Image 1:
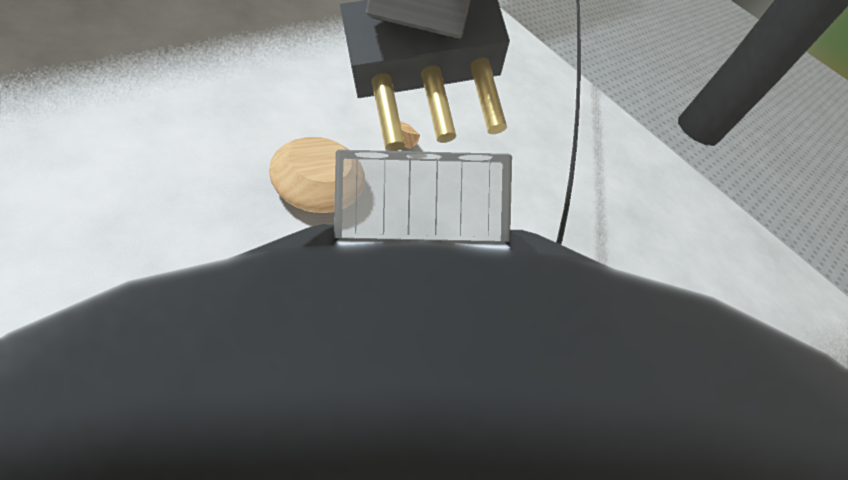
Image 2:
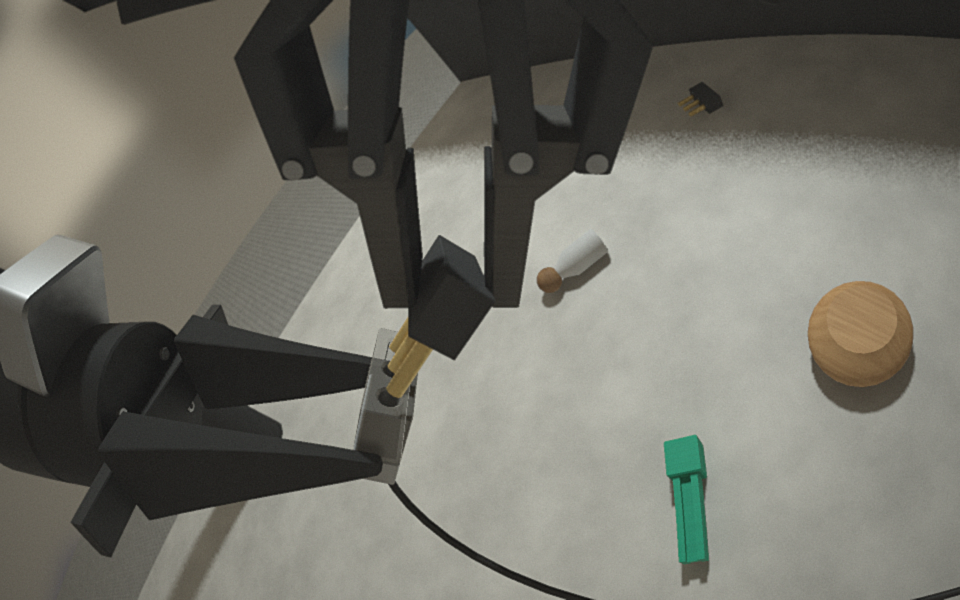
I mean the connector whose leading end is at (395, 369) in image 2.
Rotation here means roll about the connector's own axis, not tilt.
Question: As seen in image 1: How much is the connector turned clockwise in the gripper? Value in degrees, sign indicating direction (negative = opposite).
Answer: 9
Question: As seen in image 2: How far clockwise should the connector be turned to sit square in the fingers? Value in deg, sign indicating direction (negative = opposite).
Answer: 9
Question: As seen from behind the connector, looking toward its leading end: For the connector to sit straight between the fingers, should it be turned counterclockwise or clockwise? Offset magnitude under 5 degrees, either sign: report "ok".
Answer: Clockwise
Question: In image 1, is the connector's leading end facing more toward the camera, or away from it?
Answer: Toward
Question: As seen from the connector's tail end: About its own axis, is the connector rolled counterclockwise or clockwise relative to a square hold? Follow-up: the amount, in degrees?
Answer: Counterclockwise, 9 degrees
